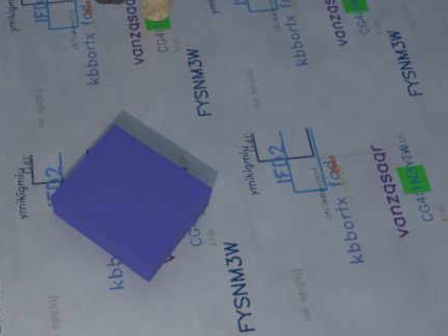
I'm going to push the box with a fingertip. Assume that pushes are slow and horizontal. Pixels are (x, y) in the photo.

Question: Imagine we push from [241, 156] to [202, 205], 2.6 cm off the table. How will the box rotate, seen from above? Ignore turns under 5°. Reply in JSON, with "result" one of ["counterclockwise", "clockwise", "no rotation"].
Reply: {"result": "clockwise"}
